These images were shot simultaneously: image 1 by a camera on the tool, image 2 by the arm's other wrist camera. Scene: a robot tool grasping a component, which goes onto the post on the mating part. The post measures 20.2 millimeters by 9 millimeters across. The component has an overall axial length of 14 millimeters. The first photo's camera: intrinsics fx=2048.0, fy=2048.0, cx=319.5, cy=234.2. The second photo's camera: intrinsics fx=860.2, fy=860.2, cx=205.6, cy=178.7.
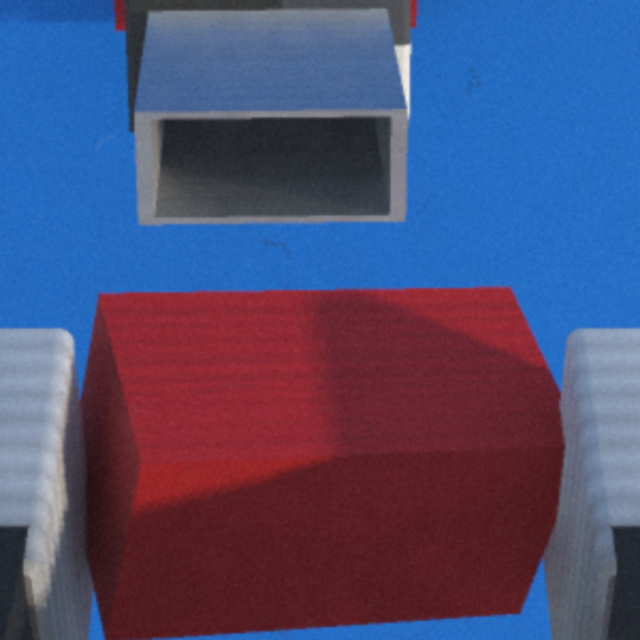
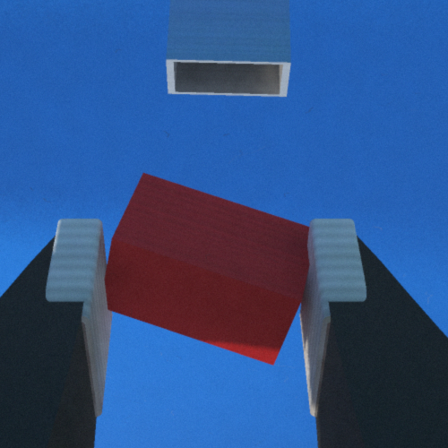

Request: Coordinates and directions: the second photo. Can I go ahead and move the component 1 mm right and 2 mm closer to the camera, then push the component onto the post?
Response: No. That move goes the wrong way. Swing the component's rear end 12° right and 17° farther from the camera, pivoting on its leading end. Twist it 9° counterclockwise, as seen from its rear end. Shift the component 1 mm right and 2 mm farther from the camera. Then push it straight on.
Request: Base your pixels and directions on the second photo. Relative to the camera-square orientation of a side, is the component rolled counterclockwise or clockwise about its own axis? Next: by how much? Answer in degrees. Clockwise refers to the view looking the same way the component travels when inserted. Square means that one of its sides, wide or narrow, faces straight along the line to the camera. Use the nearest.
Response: 1° counterclockwise
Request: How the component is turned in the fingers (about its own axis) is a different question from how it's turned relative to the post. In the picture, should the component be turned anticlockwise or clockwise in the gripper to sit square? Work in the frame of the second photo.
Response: anticlockwise
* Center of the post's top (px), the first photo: (271, 167)
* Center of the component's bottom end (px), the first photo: (287, 375)
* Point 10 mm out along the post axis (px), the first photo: (273, 220)
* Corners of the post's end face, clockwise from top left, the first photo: (133, 112), (407, 109), (405, 221), (138, 224)
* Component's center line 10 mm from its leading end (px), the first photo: (327, 494)
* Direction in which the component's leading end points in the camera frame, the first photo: [-0.24, -0.64, 0.73]
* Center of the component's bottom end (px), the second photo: (219, 233)
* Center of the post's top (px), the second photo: (227, 78)
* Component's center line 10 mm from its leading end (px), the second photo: (202, 283)
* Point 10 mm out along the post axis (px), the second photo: (226, 127)
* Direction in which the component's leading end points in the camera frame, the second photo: [0.24, -0.63, 0.74]
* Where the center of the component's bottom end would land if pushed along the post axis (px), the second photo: (224, 71)
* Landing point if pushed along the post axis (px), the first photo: (280, 188)
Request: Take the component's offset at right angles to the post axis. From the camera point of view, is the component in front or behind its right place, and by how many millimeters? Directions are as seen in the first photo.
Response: Behind, 2 mm
